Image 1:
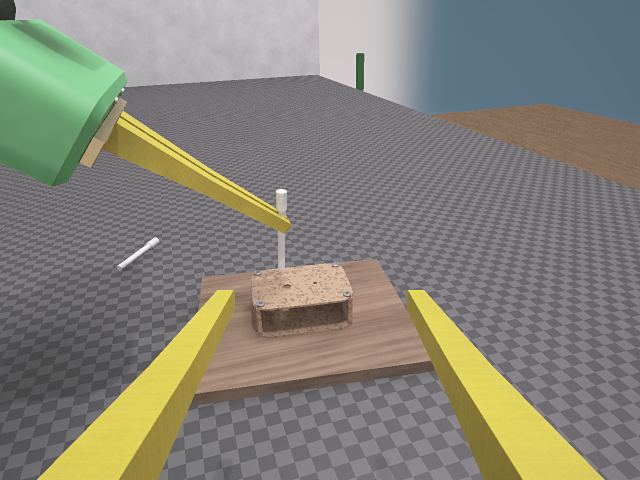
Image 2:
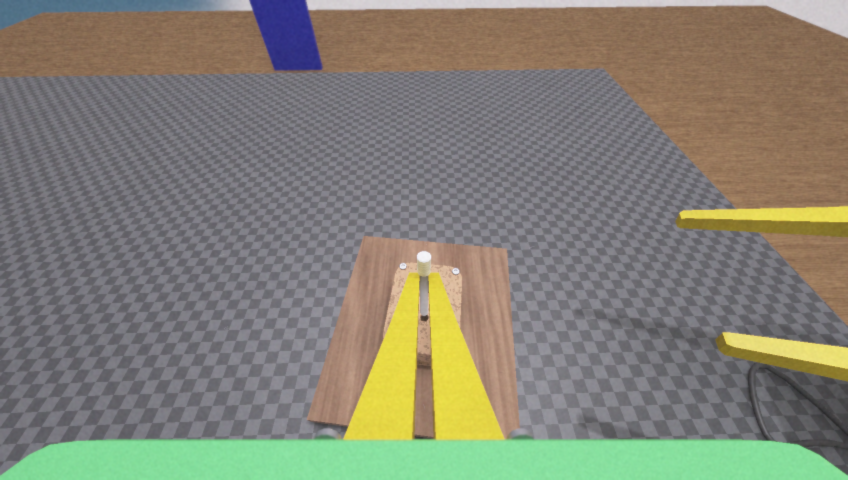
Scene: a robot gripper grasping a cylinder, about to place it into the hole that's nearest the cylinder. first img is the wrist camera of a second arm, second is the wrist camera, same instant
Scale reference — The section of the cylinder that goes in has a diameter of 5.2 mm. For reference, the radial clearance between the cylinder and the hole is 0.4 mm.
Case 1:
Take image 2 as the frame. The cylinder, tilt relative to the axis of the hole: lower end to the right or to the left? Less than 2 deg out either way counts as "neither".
neither
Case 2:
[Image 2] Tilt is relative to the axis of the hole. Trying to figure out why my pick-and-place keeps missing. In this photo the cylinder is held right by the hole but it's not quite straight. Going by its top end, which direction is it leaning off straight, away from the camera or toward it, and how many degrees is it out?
Away from the camera, 4°
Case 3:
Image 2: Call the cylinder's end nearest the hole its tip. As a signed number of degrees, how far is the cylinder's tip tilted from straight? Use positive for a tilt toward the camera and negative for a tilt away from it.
+4°
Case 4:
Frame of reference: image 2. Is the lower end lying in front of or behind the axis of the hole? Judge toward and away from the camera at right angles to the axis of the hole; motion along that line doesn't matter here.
In front
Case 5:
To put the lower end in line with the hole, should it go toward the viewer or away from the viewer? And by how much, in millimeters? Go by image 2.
2.9 mm away
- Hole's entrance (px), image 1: [286, 286]
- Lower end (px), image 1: [281, 269]
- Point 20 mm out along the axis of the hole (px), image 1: [285, 262]
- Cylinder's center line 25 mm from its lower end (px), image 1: [281, 238]
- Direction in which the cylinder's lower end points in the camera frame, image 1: [-0.04, 0.90, 0.43]
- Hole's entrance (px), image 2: [424, 317]
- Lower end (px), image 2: [424, 312]
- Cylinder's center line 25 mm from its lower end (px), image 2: [424, 292]
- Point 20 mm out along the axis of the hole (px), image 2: [424, 304]
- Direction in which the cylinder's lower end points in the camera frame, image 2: [0.00, 0.67, 0.74]
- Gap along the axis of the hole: 14.8 mm
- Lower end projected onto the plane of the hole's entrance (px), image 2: [424, 321]
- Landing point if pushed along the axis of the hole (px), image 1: [282, 286]
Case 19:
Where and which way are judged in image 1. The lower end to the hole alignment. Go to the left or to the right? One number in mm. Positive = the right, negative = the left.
2.9
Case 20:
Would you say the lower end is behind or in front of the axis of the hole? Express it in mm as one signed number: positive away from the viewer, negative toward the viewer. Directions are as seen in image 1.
-0.3
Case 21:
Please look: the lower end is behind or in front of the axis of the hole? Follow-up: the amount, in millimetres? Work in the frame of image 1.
0.3 mm in front
